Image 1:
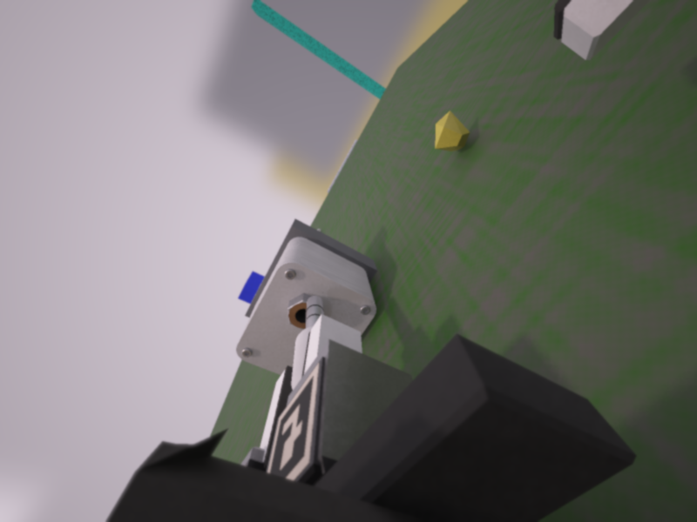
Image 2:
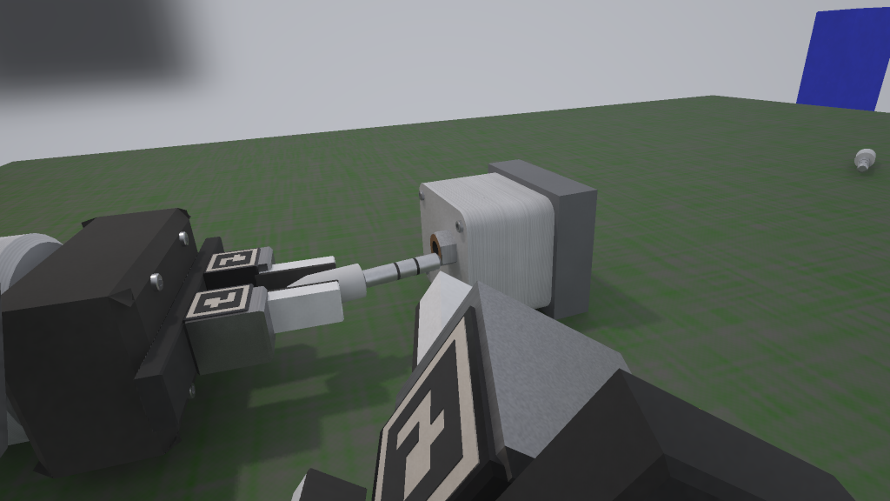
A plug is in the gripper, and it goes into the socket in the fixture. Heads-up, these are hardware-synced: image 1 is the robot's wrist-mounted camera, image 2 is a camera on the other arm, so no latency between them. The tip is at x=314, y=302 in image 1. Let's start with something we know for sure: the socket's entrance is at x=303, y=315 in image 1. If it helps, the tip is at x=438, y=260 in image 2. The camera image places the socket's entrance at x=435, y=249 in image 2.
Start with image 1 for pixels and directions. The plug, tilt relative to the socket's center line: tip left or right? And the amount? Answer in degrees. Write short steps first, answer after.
Tip at x=314, y=302
10 mm back along its center line: x=314, y=313
If it were straight, that would be at x=313, y=315
The difference has a component of 1.1 px right
At about 2.74 px/mm, that's 1.1 / 2.74 = 0.4 mm
Its back end leans asin(0.4 / 10) = 2° that way, so its tip points left
So: 2° left

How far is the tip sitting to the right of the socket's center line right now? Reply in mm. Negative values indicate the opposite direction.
3.8

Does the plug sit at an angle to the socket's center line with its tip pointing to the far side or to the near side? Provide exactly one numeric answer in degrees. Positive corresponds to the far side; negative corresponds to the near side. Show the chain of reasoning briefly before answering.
Tip at x=314, y=302
10 mm back along its center line: x=314, y=313
If it were straight, that would be at x=313, y=315
The difference has a component of 2.2 px to the near side
At about 2.35 px/mm, that's 2.2 / 2.35 = 0.9 mm
Its back end leans asin(0.9 / 10) = 5° that way, so its tip points to the far side
So: 5

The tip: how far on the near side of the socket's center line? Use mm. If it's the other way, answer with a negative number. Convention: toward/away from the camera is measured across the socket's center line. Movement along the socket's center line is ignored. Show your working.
Image 1: tip at x=314, y=302, socket at x=303, y=315
Image 2: tip at x=438, y=260, socket at x=435, y=249
Let g be the gap along the axis, d the offset away from image 1's camera, and s the offset to the right in image 1
s ≈ 3.8 mm
In image 1 it looks -5.9 mm out along the axis: 0.54 g + 0.84 d - 0.02 s = -5.9
In image 2 it looks -0.3 mm out along the axis: 0.96 g + 0.29 d + 0.01 s = -0.3
Solving: g = 2.2 mm, d = -8.3 mm
So: 8.3
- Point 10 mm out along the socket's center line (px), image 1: x=301, y=330
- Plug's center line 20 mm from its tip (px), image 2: x=387, y=273
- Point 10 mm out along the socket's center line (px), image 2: x=410, y=254
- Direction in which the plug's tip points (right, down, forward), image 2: [0.90, -0.22, 0.38]
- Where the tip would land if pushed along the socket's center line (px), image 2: x=443, y=259
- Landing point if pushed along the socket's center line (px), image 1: x=315, y=299

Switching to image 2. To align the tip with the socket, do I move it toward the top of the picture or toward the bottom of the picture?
Up
